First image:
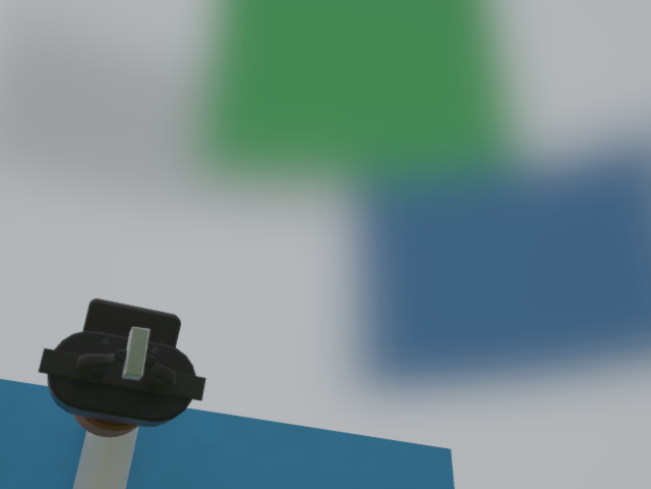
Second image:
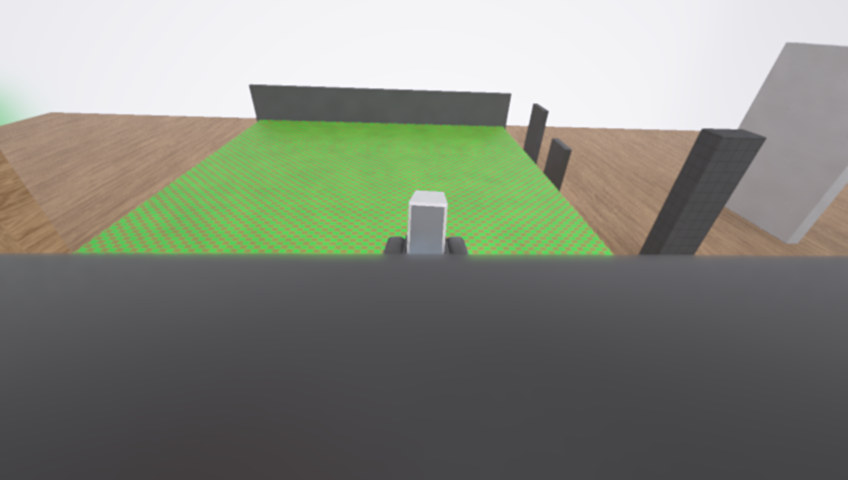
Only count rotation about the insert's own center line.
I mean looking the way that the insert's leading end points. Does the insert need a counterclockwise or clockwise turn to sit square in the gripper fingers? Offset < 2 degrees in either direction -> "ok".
Counterclockwise
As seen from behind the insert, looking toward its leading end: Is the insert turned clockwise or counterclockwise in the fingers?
Clockwise
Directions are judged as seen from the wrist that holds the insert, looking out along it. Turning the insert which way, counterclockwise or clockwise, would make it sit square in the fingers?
Counterclockwise
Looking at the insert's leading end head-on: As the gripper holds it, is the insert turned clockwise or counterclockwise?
Counterclockwise
